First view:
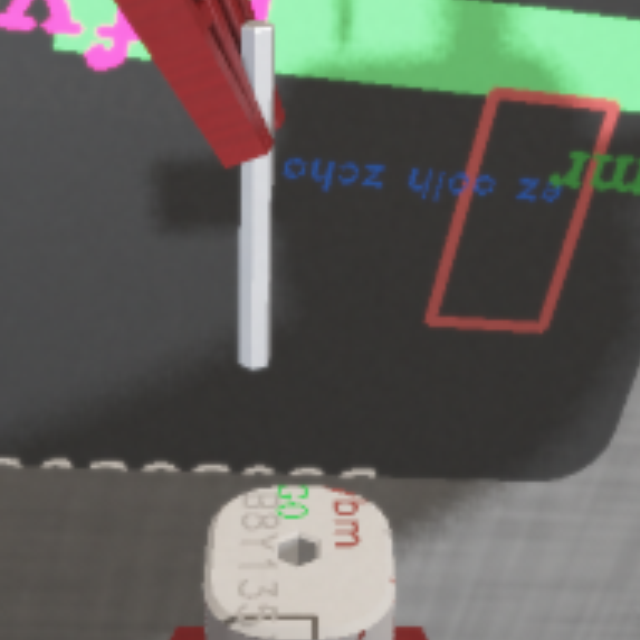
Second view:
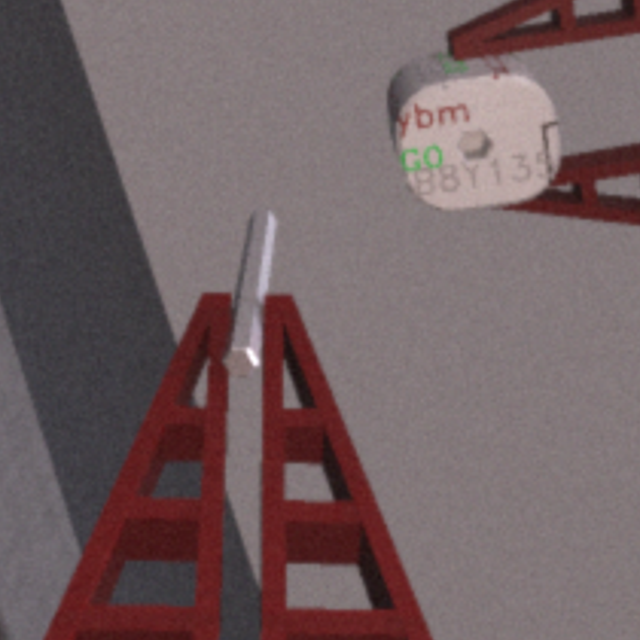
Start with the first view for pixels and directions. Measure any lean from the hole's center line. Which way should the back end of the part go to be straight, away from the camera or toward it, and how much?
Toward the camera, 2 degrees.
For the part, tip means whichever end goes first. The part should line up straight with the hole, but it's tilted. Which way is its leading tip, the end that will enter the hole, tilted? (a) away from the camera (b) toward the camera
b
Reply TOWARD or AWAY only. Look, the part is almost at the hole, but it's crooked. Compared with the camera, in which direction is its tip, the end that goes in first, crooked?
TOWARD
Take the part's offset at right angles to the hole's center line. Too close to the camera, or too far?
Too far.
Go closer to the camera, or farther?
Closer.
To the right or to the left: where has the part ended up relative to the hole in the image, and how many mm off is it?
To the left, 4 mm
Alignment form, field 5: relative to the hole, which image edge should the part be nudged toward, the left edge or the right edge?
Right edge
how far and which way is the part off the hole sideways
4 mm left
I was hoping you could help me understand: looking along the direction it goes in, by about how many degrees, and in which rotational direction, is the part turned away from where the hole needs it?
10° clockwise
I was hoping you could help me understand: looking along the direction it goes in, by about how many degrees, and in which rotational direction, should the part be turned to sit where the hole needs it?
10° counterclockwise
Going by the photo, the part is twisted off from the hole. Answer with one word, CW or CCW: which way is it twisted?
CW
